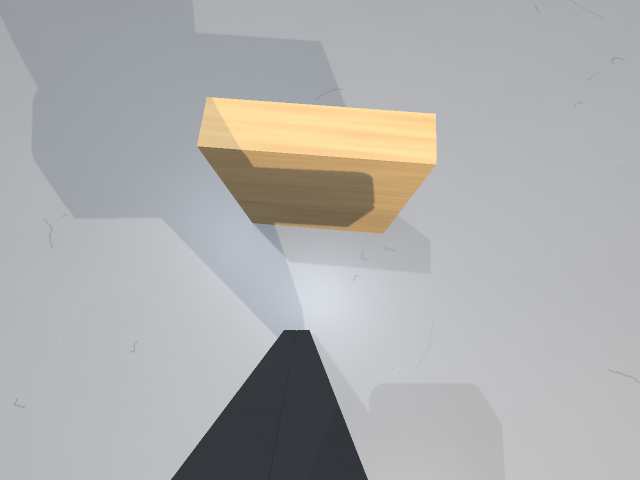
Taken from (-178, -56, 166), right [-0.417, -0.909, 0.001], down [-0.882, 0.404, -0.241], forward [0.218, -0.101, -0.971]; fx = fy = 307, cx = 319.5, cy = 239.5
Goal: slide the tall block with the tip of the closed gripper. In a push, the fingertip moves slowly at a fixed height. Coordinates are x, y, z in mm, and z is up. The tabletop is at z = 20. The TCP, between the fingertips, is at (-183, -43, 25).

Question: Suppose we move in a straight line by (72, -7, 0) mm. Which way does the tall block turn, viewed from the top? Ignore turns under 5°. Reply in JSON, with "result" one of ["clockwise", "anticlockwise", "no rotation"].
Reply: {"result": "clockwise"}

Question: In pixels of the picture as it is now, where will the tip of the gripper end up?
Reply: (251, 194)

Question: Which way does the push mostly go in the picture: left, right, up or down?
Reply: up

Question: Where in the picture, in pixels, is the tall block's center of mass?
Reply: (318, 183)

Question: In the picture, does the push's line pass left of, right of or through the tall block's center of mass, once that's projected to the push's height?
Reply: Left of it
